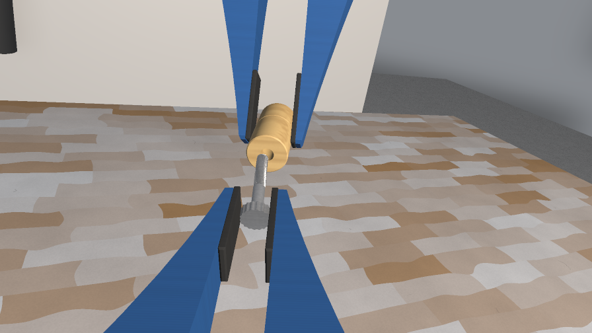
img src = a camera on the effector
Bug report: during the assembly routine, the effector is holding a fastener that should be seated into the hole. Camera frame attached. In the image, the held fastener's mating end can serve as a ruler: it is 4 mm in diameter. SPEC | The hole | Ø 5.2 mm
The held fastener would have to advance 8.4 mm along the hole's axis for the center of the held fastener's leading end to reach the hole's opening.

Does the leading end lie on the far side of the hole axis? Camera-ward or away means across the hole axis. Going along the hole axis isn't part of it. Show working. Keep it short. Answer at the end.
Leading end at (262, 157), hole at (266, 154)
Gap along the axis ≈ 8.4 mm
Pushed straight in, it lands at (266, 146)
Its miss has a component of 7.7 px to the near side
Scale that way ≈ 2.35 px/mm
Offset = 7.7 / 2.35 = 3.3 mm
Final answer: No
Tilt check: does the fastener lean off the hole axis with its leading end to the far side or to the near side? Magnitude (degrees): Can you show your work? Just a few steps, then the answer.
Leading end at (262, 157)
20 mm back along its center line: (257, 201)
If it were straight, that would be at (251, 190)
The difference has a component of 9.6 px to the far side
At about 2.61 px/mm, that's 9.6 / 2.61 = 3.7 mm
Its tail end leans asin(3.7 / 20) = 11° that way, so its leading end points to the near side
Final answer: 11 degrees to the near side
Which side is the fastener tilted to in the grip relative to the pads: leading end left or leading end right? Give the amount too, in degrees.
0 degrees
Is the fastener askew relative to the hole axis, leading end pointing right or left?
Left
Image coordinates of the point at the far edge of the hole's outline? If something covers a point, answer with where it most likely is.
(264, 160)
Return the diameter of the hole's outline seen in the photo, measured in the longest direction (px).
14
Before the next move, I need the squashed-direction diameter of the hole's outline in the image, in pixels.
12
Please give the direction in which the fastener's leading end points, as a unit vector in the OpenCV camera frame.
[0.02, -0.69, 0.72]
